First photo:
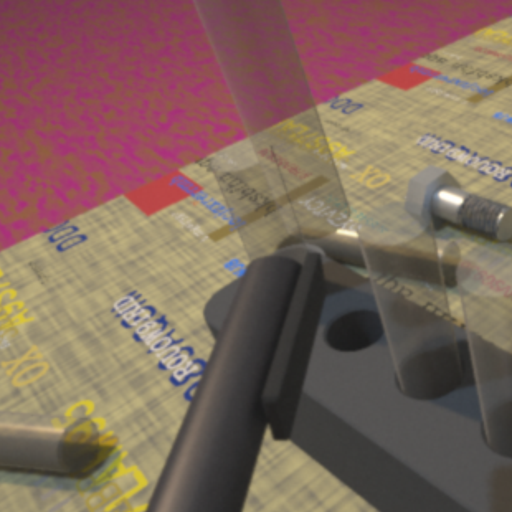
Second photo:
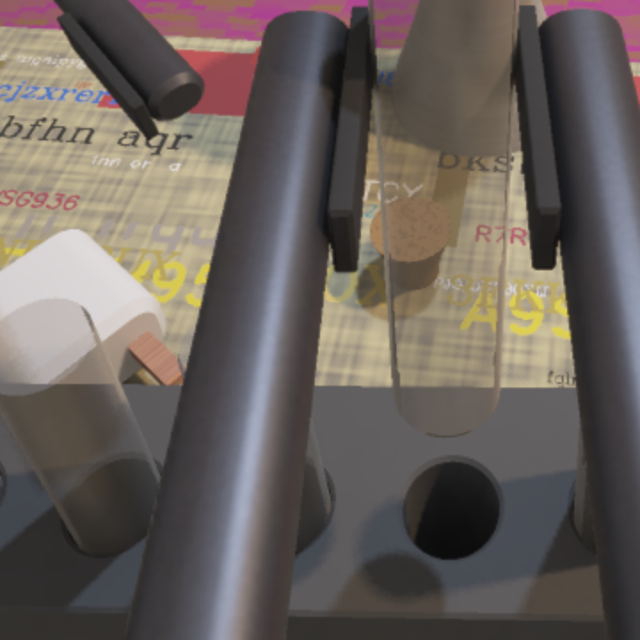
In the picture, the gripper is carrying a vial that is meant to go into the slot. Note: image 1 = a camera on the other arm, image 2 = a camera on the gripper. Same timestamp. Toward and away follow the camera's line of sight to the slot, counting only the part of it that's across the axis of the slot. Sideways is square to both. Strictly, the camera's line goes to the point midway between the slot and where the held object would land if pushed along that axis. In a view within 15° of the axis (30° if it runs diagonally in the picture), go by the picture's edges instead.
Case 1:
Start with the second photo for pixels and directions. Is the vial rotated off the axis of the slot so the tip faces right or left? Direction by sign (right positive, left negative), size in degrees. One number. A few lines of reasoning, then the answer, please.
Tip at [446, 390]
50 mm back along its center line: [445, 181]
If it were straight, that would be at [429, 186]
The difference has a component of 15.8 px right
At about 7.3 px/mm, that's 15.8 / 7.3 = 2.2 mm
Its back end leans asin(2.2 / 50) = 3° that way, so its tip points left
So: -3

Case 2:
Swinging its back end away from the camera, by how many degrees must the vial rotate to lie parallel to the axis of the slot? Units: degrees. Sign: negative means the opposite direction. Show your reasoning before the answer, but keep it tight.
If it were straight, the vial would be seen about 31° from end-on
It's seen about 32° from end-on
Its back end leans 32 - 31 = 1° away from the camera, so its tip points towards the camera
So: -1

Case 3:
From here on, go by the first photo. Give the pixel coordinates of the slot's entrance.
[355, 328]

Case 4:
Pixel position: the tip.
[319, 222]

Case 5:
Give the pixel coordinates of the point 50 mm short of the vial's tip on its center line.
[255, 48]

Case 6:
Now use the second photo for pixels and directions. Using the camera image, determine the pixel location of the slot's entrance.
[450, 506]

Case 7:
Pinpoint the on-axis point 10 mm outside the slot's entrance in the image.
[448, 480]

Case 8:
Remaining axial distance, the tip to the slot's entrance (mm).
40.0 mm

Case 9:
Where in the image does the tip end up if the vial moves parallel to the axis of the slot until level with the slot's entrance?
[456, 506]

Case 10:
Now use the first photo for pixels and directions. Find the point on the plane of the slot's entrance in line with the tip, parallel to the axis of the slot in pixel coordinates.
[353, 327]

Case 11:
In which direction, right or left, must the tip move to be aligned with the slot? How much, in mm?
Right, 0.5 mm
